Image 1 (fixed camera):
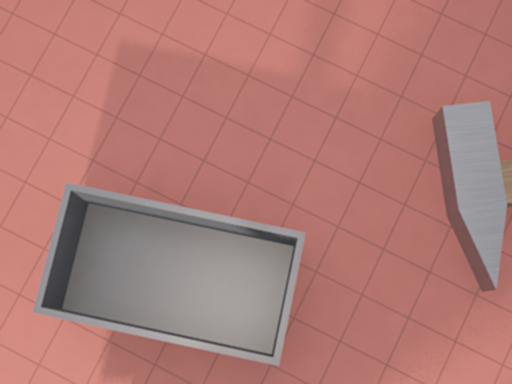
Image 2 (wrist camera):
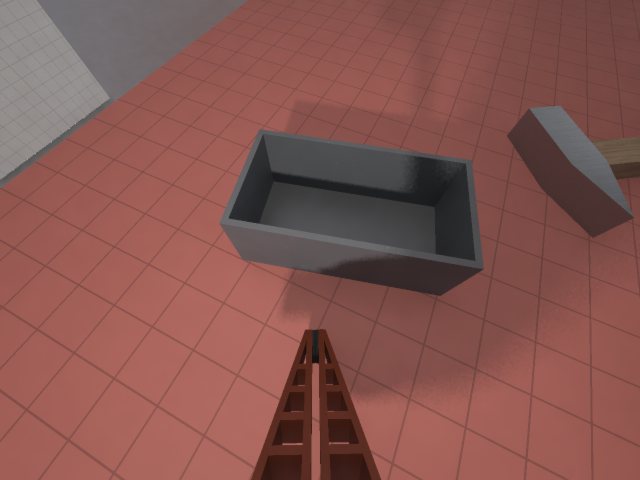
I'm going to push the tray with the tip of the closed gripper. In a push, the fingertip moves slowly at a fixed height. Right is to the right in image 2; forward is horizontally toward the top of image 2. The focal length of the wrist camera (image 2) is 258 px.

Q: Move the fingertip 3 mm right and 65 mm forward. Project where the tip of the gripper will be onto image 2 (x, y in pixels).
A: (320, 241)

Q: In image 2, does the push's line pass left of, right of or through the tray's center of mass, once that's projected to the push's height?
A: Left of it

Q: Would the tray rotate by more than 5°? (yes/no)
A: yes
